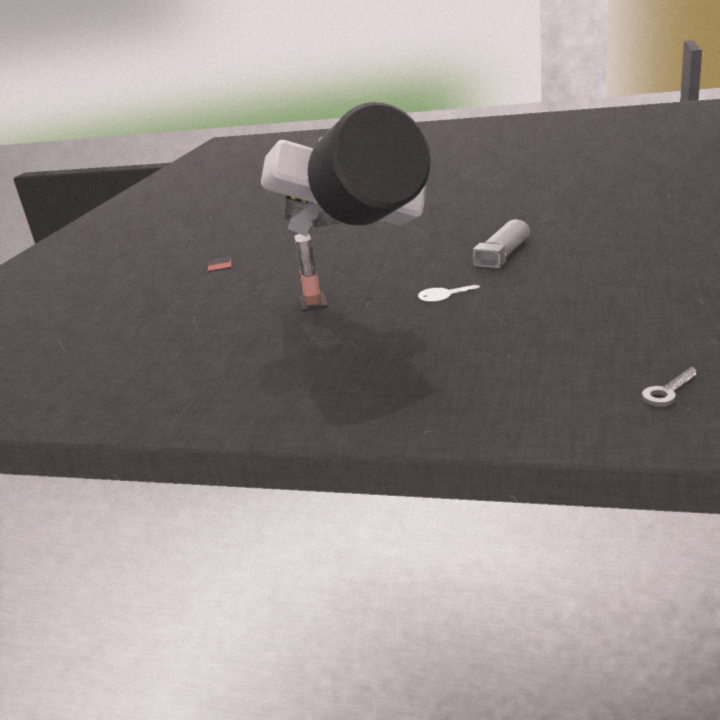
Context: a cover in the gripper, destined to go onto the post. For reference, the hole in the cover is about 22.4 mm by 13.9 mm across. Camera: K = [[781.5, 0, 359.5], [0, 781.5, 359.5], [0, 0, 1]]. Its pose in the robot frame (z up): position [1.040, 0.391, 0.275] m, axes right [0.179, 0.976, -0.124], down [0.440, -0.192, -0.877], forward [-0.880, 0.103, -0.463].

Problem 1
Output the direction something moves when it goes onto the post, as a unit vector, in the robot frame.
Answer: [0.00, 0.00, -1.00]
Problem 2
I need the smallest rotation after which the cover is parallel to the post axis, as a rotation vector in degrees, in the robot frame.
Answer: [26, -13, 0]
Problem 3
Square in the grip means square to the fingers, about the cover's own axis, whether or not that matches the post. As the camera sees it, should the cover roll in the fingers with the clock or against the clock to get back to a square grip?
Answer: against the clock
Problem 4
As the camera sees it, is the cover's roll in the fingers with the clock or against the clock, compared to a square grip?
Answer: with the clock
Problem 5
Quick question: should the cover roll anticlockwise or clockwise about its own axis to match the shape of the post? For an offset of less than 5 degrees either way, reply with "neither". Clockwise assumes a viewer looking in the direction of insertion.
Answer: Anticlockwise
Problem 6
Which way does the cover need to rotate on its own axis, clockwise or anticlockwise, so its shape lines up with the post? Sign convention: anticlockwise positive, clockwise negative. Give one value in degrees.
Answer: 19
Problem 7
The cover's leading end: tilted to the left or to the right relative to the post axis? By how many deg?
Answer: Left, 27 degrees
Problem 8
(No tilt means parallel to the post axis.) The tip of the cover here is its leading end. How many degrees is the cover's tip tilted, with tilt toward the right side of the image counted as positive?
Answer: -27°
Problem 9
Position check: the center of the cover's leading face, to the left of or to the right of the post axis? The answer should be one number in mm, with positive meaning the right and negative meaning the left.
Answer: -0.3
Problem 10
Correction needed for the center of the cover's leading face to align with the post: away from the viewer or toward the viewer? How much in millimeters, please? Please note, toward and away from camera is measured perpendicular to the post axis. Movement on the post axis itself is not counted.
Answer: Hard to tell from this view: probably between 0.0 mm and 12.0 mm away. I'd look again from closer, or from another side.
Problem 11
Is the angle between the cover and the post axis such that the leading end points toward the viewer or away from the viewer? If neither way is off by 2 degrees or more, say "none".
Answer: Away
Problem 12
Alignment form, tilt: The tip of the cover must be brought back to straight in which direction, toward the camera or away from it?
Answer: The tip must be brought back 13° toward the camera.
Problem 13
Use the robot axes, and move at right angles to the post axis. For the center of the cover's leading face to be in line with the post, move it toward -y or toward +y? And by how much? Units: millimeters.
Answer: +y, 0.5 mm
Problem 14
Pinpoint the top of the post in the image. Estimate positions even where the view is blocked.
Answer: (302, 237)
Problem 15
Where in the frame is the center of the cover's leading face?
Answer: (300, 227)
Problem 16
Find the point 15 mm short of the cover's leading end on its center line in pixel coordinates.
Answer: (306, 211)
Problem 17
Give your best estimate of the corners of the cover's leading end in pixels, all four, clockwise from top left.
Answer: (294, 217), (313, 225), (306, 237), (287, 229)
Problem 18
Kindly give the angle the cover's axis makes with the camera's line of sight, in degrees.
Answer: 63 degrees
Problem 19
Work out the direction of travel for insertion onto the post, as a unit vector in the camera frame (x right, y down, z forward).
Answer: [0.12, 0.88, 0.46]
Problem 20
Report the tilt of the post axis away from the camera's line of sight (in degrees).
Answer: 72 degrees
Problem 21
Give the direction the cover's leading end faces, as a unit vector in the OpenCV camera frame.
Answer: [-0.36, 0.75, 0.56]
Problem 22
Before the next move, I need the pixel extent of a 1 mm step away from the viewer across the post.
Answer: 0.4
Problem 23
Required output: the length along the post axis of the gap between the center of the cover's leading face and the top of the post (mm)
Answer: 10.7 mm
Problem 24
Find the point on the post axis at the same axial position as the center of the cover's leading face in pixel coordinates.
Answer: (300, 225)
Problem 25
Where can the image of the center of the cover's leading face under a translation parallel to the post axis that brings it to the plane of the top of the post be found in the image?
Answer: (302, 238)
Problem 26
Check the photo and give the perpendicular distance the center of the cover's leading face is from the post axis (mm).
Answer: 3.7 mm
